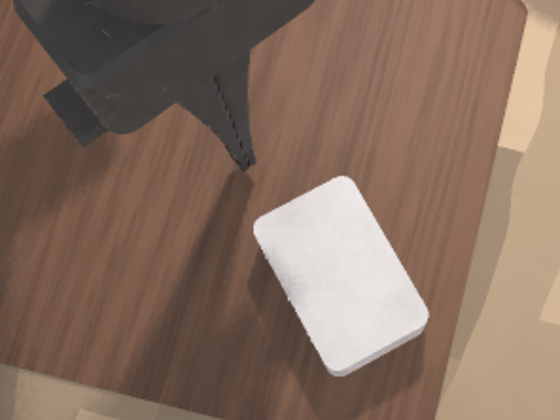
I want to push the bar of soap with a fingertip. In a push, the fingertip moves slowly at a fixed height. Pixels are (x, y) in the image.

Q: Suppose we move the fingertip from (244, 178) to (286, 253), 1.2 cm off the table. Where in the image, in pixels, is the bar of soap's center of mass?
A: (340, 277)

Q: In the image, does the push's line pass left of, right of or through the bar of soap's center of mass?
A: Left of it

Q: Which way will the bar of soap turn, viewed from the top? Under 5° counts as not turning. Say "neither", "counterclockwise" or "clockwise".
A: counterclockwise
